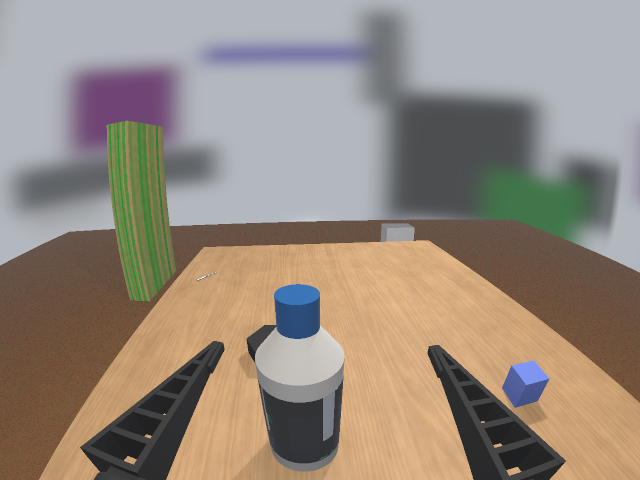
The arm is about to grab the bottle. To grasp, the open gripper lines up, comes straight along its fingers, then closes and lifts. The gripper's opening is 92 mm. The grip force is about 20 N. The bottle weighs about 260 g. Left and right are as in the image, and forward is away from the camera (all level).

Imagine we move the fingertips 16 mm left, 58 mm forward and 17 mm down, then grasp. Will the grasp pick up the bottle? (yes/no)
yes

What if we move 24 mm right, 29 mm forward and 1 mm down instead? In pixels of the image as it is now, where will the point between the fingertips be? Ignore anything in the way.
(369, 318)

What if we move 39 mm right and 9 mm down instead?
(409, 362)

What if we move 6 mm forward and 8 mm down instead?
(325, 356)

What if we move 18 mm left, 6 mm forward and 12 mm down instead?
(286, 362)

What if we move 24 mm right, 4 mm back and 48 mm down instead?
(370, 423)

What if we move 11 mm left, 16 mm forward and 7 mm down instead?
(303, 342)

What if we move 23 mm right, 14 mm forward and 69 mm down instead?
(362, 421)

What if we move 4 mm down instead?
(325, 358)
